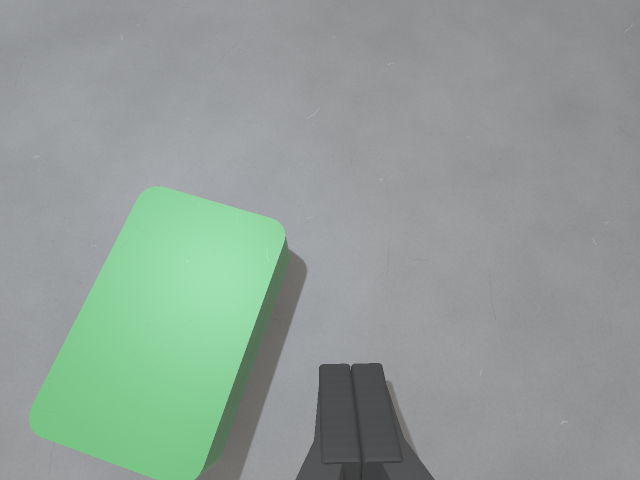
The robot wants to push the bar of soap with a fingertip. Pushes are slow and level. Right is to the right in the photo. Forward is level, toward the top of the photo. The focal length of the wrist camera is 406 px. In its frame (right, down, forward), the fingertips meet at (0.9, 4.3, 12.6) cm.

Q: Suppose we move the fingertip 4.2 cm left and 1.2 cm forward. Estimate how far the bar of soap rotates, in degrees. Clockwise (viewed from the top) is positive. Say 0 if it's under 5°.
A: 0

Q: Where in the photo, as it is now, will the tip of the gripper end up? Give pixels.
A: (217, 337)

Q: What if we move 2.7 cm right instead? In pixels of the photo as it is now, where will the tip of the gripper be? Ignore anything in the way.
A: (437, 378)
